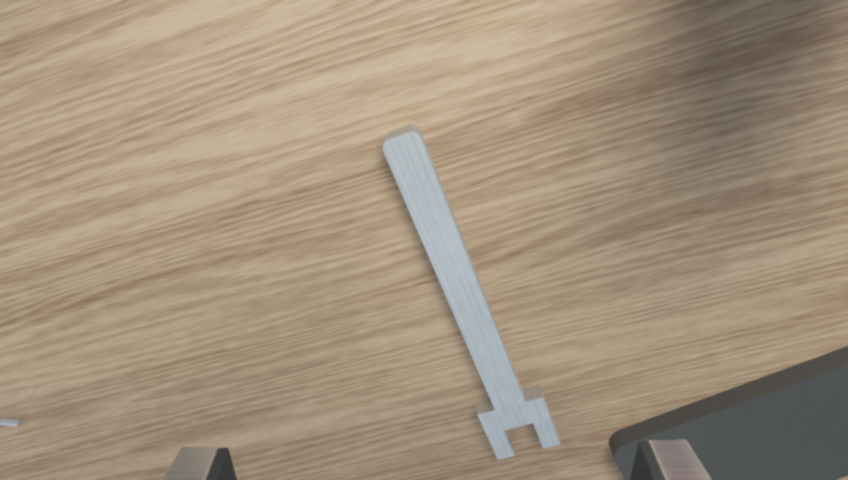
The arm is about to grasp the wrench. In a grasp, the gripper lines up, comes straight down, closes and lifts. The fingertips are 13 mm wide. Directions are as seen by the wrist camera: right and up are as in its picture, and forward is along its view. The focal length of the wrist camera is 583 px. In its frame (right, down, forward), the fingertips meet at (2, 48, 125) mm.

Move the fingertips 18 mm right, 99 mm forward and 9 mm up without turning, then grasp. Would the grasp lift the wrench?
No.
